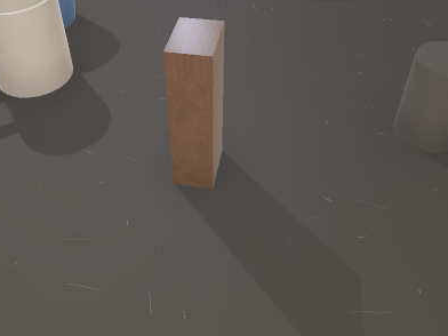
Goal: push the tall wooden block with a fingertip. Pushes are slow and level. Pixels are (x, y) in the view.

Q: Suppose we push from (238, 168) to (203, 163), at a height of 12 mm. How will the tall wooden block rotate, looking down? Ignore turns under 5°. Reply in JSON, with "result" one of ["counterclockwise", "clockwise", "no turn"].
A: {"result": "clockwise"}
